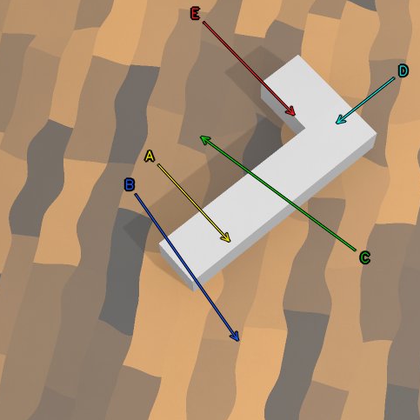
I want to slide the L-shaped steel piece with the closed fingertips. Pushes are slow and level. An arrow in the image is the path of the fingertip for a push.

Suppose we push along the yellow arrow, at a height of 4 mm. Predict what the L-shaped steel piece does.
It slides, and turns counterclockwise by about 20° (seen from above).
